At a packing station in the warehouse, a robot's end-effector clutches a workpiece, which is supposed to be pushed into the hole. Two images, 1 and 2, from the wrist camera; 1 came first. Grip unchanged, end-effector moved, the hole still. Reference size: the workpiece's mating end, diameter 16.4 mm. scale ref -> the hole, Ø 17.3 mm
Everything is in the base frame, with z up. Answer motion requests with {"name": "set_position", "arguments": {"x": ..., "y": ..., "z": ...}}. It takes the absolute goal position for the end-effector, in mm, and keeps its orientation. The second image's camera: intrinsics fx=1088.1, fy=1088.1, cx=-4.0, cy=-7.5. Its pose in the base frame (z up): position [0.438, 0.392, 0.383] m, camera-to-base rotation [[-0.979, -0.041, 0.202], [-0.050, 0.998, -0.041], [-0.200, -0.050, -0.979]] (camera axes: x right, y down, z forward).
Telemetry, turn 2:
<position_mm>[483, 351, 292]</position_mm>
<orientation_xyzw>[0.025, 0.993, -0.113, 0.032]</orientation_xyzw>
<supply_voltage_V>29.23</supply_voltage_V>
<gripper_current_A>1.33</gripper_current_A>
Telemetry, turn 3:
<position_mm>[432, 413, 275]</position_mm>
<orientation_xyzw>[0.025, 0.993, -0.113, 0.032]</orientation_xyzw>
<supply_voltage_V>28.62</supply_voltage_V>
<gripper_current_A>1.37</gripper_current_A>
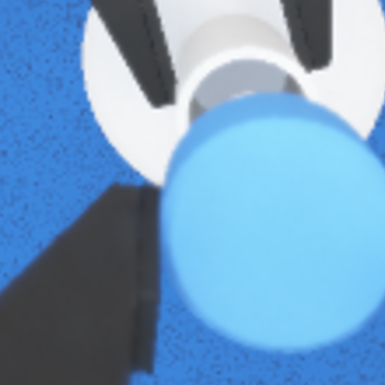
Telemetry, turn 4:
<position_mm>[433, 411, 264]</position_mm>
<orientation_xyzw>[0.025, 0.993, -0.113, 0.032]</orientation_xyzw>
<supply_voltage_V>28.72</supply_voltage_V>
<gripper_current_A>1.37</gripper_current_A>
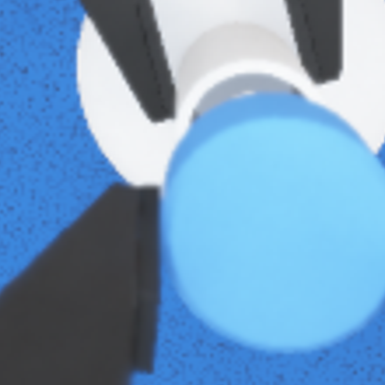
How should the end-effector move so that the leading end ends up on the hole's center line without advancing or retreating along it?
{"name": "set_position", "arguments": {"x": 433, "y": 411, "z": 264}}

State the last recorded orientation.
[0.025, 0.993, -0.113, 0.032]

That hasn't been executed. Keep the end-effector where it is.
{"name": "set_position", "arguments": {"x": 433, "y": 411, "z": 264}}
